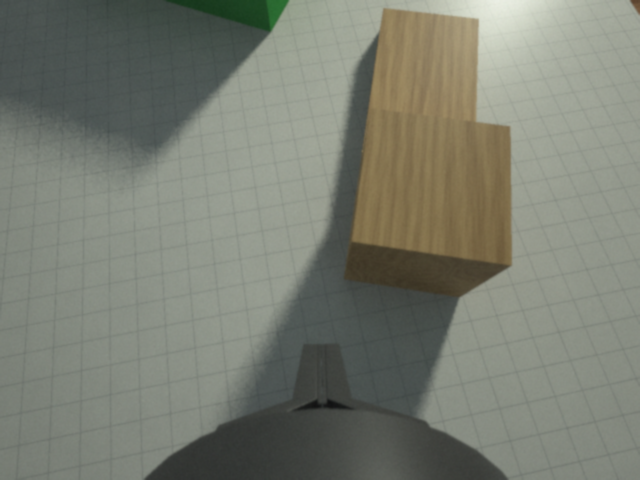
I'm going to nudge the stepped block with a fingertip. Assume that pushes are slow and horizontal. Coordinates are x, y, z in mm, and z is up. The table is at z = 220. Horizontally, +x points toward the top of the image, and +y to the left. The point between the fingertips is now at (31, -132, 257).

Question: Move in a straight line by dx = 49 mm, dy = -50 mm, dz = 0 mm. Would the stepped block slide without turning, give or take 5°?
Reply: No.
